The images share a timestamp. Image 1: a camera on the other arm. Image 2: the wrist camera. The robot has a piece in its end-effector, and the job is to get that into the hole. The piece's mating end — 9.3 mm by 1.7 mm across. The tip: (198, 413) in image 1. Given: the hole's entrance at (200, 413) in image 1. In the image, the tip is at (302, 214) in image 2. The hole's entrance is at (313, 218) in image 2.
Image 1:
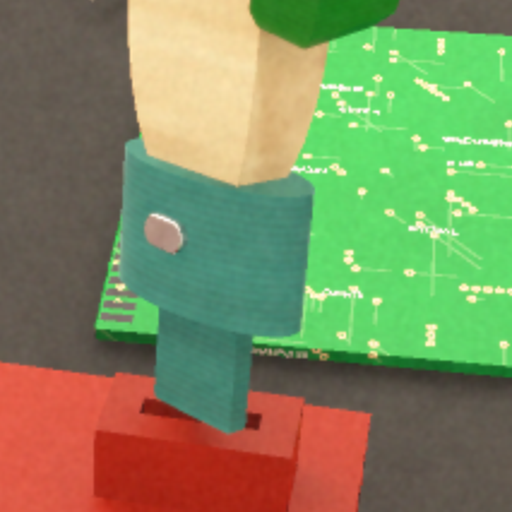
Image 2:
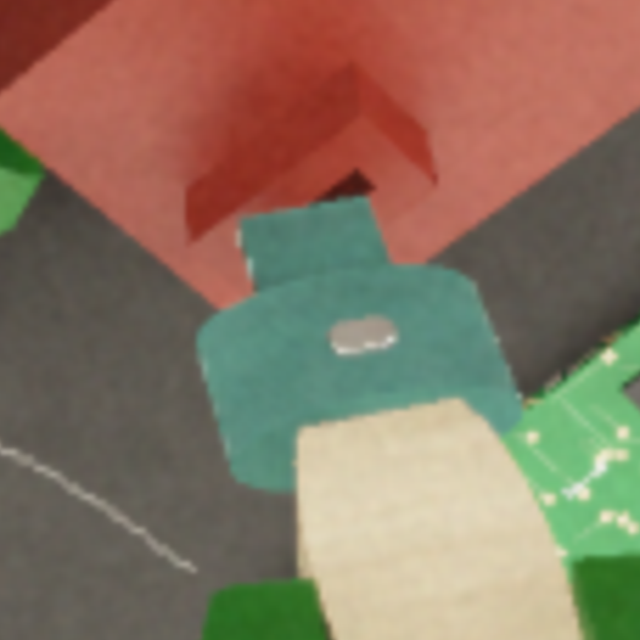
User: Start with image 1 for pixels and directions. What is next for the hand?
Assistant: Tilt the piece's back end 13.1° nearer to the camera, pivoting on its tip. Twist it 39.5° anticlockwise, as seen from its back end. Move the piece 1.3 mm further from the camera. Then guide it straight in.
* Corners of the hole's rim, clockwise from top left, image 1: (144, 397), (262, 414), (258, 430), (139, 413)
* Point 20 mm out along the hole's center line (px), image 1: (214, 197)
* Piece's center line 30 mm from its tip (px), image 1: (225, 39)
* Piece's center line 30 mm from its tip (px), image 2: (420, 559)
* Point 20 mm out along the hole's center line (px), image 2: (339, 405)
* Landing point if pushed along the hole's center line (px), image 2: (300, 206)
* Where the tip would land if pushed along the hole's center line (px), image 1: (197, 423)
